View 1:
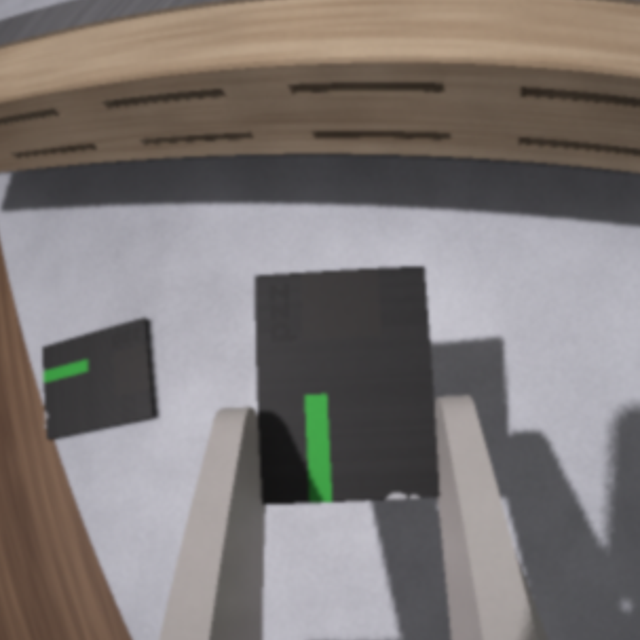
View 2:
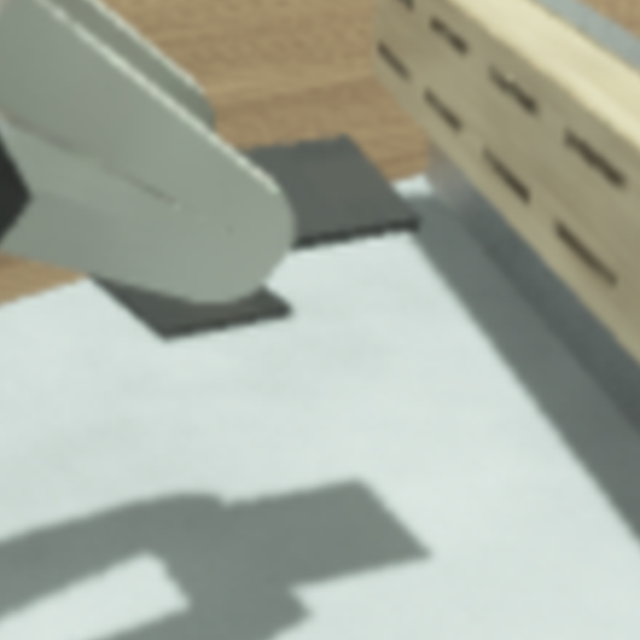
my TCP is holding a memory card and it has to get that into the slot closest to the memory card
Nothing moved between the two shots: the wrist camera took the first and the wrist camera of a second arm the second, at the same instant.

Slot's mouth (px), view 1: (364, 87)
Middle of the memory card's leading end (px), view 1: (339, 271)
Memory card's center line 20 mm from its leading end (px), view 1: (346, 413)
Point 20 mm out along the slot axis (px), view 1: (346, 199)
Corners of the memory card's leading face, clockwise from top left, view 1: (254, 275), (424, 265), (423, 269), (257, 279)
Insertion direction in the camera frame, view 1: [0.13, -0.98, 0.16]
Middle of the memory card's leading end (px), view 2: (383, 180)
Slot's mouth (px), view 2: (593, 159)
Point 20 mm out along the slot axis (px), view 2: (457, 162)
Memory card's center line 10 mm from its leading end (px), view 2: (313, 191)
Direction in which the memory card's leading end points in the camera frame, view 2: [0.83, -0.14, 0.53]
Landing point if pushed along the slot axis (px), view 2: (591, 175)
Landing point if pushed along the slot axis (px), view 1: (367, 96)
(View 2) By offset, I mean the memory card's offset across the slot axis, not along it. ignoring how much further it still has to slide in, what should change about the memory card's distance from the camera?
make it closer
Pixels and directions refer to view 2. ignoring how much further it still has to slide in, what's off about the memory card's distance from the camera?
it's too far
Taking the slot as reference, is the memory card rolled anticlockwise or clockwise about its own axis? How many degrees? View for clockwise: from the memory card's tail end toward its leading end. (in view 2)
Clockwise, 10 deg
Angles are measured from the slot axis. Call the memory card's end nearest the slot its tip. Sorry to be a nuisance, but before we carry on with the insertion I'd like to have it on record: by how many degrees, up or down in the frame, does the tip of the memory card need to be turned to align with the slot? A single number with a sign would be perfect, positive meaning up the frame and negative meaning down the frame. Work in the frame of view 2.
-7°
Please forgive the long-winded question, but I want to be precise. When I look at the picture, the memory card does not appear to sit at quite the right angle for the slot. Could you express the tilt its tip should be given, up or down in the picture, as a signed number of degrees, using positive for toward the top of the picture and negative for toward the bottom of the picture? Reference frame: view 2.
-7°
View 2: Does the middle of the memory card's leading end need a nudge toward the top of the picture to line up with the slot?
Yes
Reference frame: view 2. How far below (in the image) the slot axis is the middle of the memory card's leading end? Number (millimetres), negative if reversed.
2.2
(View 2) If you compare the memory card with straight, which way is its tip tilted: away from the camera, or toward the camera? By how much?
Away from the camera, 8 degrees
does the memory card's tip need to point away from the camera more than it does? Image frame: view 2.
no
